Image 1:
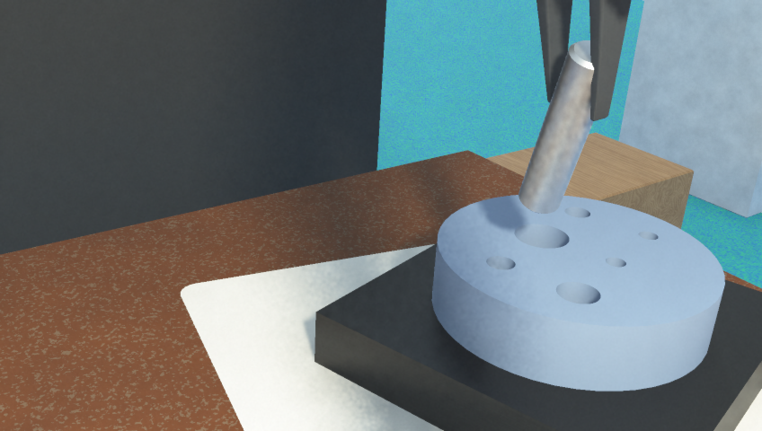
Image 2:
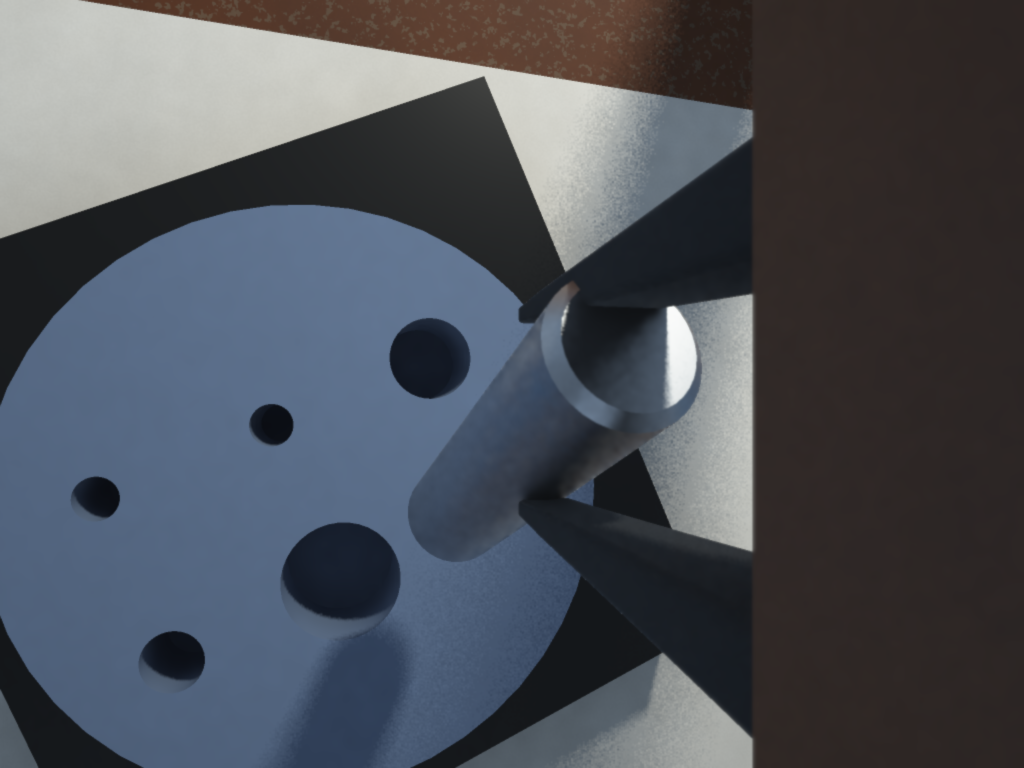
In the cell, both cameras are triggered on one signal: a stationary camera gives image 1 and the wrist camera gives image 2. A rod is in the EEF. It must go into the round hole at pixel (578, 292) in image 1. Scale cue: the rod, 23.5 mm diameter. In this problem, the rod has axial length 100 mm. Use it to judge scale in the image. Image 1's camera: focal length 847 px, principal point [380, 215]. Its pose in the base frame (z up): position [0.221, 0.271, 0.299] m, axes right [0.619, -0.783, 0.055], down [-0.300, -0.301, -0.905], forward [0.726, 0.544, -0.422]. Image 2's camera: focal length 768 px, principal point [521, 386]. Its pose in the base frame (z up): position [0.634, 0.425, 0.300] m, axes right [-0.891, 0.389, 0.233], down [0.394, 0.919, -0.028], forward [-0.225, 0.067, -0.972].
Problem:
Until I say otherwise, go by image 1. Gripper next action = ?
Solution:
Swing the rod's rear end 10° to the left and 19° further from the camera, pivoting on its tip. Move the rod 29 mm to the right and 29 mm nearer to the camera. Then slide it straight in.
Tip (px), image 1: [538, 200]
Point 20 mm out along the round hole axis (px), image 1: [584, 259]
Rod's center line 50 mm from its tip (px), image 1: [564, 132]
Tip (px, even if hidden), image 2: [453, 515]
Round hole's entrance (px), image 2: [430, 358]
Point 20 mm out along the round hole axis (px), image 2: [439, 353]
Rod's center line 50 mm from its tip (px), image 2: [515, 455]
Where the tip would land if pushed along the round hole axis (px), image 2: [435, 497]
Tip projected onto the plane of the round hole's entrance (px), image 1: [529, 260]
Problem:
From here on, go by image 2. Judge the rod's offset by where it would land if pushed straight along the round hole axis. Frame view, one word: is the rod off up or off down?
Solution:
down
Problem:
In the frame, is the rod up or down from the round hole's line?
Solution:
It's down from the line in the frame.
